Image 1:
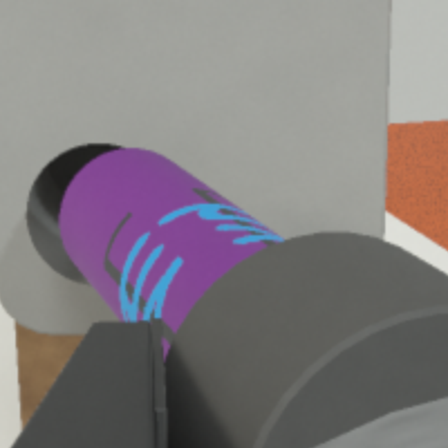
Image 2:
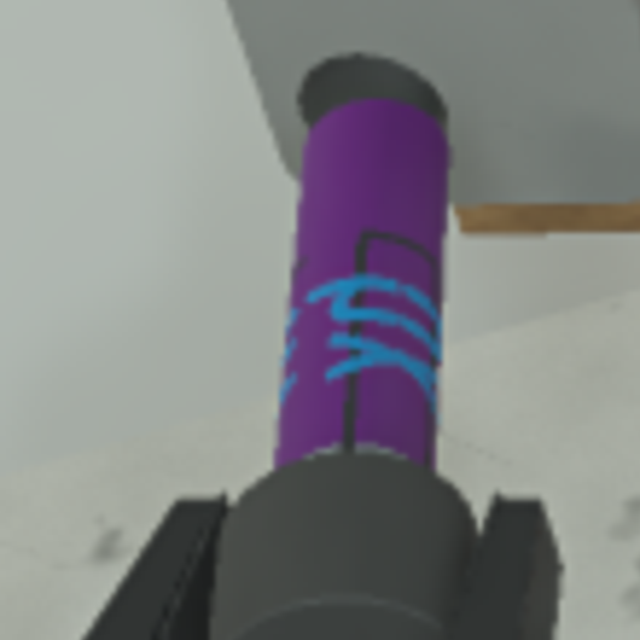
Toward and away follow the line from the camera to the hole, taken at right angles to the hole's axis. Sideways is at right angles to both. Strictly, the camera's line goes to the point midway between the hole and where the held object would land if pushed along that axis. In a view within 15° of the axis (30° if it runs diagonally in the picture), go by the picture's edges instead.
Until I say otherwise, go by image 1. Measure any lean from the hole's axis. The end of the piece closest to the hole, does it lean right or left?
It leans left.

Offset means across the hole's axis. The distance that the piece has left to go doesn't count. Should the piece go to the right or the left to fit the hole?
It should go to the left.

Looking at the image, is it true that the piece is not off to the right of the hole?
No

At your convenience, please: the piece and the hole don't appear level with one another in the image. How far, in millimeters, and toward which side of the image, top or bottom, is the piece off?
Toward the top, 2.6 mm
